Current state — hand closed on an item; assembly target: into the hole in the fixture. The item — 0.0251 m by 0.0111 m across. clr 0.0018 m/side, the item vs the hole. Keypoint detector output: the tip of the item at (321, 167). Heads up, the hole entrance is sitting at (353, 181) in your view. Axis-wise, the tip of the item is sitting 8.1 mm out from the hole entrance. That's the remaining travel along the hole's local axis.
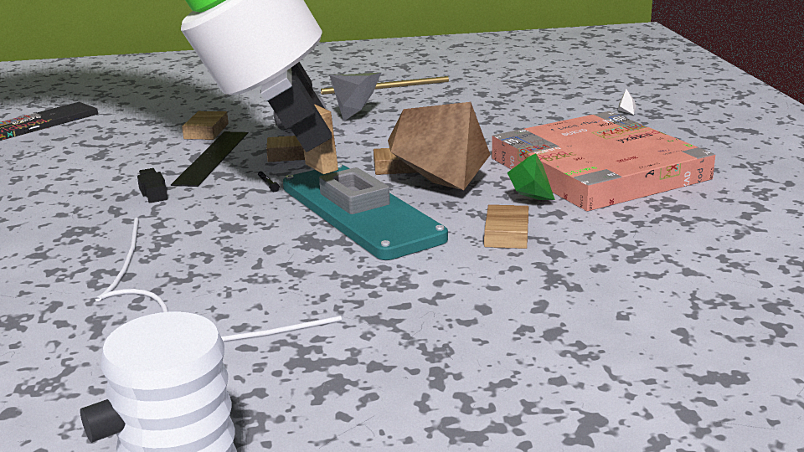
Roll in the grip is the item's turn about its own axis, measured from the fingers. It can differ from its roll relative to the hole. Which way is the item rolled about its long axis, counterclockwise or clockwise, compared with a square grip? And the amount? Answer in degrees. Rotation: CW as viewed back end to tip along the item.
26° counterclockwise

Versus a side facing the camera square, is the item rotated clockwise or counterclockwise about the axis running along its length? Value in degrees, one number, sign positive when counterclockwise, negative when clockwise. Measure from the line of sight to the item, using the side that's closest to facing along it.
25

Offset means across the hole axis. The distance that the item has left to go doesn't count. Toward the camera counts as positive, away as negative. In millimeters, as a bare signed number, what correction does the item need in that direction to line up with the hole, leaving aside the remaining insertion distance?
7

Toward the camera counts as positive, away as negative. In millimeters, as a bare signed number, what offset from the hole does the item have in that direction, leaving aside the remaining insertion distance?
-7

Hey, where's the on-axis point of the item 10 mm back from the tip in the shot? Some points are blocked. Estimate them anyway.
(319, 152)

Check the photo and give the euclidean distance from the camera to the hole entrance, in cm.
61.2 cm

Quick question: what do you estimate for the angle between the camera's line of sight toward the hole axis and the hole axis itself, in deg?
68

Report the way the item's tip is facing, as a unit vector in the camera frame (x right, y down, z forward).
[0.09, 0.90, 0.42]

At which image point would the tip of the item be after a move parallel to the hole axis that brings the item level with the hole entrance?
(322, 179)

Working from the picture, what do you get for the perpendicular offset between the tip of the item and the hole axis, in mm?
21

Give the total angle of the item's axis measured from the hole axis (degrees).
4
